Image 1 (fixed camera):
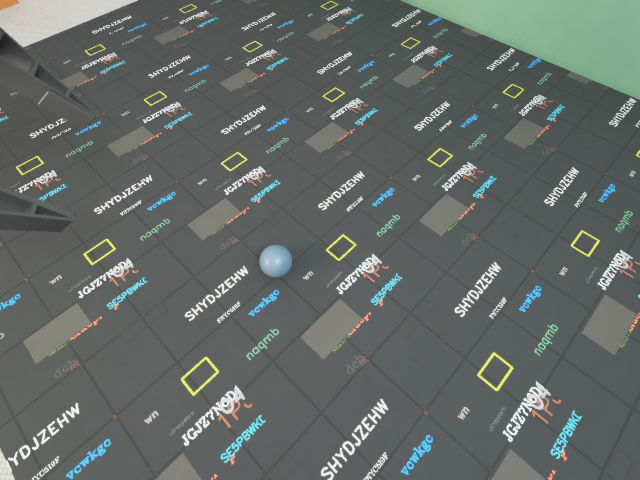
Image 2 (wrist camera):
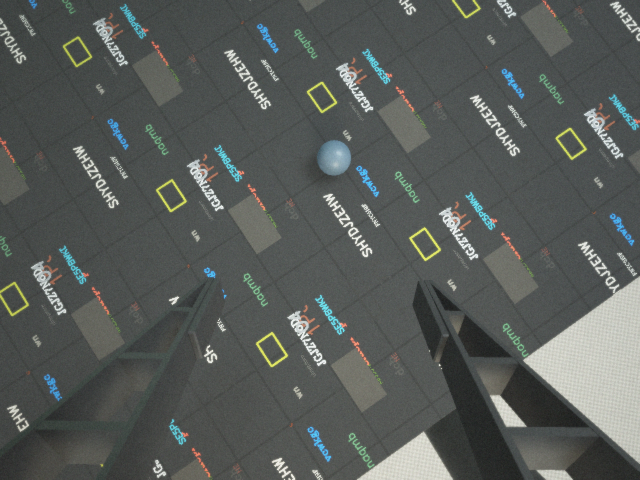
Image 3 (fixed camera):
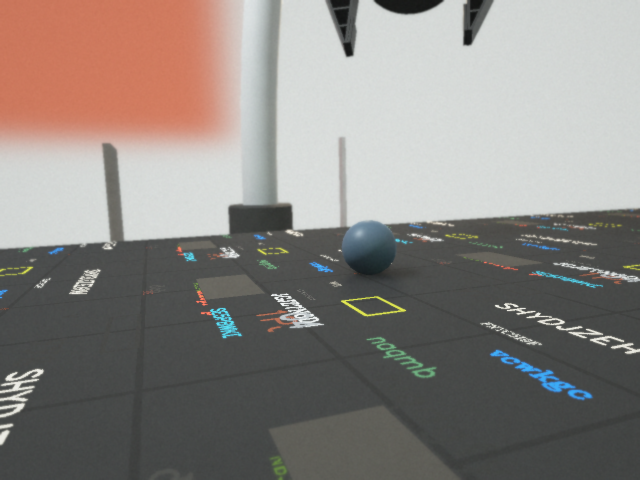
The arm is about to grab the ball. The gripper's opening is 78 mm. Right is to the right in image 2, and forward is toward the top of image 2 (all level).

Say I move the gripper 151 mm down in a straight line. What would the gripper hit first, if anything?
The table
